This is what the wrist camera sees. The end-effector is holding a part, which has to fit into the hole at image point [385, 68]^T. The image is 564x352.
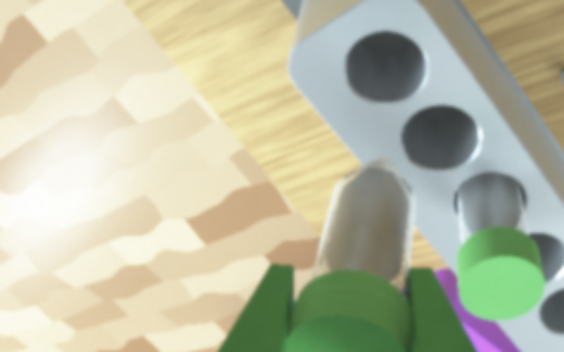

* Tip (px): (381, 164)
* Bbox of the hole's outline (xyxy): [345, 32, 426, 104]
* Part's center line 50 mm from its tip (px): (360, 279)
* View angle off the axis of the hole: 27 degrees
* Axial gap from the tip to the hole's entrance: 35 mm
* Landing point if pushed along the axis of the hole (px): (383, 101)
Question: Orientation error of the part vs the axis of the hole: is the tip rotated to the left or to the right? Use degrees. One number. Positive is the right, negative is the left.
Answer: 5
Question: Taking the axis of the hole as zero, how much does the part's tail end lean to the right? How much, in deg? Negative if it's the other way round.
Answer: -5
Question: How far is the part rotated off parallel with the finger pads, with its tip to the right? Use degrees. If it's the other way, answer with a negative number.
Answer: 6
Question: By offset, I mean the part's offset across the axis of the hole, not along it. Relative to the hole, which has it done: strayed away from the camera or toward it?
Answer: away
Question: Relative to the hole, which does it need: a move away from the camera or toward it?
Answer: toward
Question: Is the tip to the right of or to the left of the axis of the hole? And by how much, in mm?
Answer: Left, 1 mm
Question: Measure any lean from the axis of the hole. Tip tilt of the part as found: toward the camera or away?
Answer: As found, the tip is tilted 3° away from the camera.
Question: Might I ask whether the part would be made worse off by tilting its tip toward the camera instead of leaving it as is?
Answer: No
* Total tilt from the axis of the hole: 5 degrees
